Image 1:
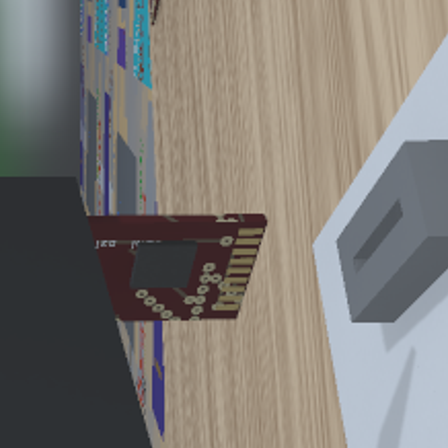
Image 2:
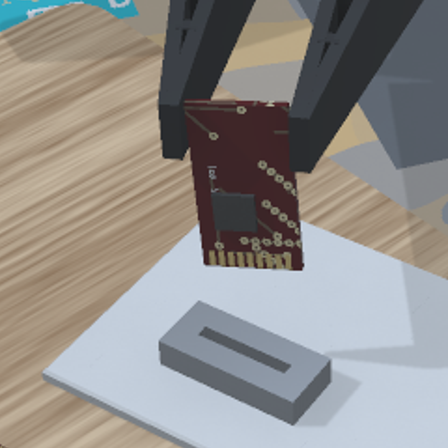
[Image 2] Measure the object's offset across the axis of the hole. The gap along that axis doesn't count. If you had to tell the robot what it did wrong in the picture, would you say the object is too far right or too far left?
I'd say it's too far right.
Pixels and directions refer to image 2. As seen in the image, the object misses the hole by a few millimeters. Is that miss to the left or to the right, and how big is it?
To the right, 3 mm
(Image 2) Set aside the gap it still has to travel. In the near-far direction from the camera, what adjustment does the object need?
Move it nearer the camera.
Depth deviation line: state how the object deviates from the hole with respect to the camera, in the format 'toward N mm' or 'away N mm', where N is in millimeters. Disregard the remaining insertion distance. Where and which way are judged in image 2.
away 4 mm
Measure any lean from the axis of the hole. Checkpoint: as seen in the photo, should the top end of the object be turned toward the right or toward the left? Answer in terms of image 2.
right
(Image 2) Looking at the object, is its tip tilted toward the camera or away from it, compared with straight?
toward
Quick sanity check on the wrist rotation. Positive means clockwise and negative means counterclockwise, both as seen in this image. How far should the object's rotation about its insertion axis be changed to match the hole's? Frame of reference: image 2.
22°
